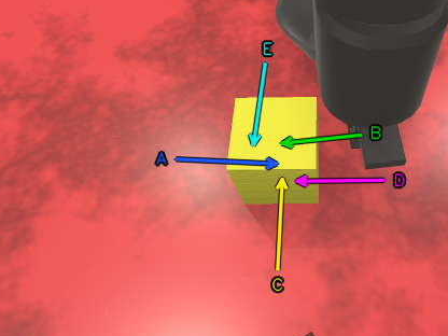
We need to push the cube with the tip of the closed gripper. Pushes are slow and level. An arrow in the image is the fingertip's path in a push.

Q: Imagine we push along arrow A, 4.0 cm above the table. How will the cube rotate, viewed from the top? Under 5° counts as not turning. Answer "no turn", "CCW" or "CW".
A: CCW
